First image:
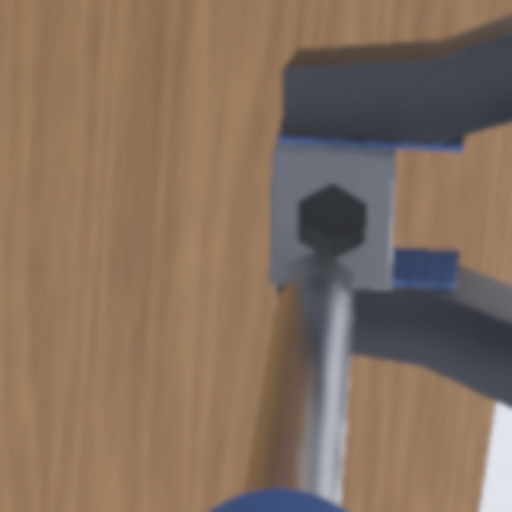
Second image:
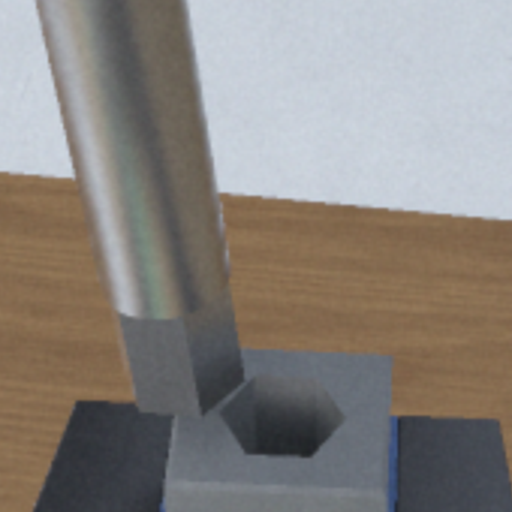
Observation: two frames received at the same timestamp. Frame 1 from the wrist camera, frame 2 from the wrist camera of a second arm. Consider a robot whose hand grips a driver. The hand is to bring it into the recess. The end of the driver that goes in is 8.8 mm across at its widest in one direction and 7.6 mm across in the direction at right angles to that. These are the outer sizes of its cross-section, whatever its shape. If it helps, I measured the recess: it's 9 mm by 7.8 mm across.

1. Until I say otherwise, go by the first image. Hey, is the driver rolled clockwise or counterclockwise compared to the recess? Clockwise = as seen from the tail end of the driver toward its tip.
clockwise
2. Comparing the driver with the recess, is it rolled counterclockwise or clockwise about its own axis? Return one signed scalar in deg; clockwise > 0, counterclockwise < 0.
+8.7
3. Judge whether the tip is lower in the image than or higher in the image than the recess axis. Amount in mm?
6.8 mm lower
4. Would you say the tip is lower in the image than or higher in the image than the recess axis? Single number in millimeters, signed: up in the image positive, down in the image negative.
-6.8
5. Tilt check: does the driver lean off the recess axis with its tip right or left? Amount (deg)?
0.5° right
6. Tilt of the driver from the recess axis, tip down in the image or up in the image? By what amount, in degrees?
5.8° up
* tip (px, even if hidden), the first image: (317, 284)
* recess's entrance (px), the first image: (332, 222)
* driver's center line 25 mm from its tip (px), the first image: (307, 365)
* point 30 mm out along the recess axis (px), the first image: (323, 284)
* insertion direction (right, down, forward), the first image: [0.00, -0.39, 0.92]
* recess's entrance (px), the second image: (282, 415)
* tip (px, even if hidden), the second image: (185, 381)
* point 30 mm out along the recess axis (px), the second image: (282, 66)
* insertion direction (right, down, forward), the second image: [-0.05, 0.70, 0.71]
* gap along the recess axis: 1.6 mm
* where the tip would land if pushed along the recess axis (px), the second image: (186, 396)
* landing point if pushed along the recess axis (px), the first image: (318, 281)
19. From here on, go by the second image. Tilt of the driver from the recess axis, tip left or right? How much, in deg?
5.8° right
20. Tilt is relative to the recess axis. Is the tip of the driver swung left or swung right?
It's swung right.
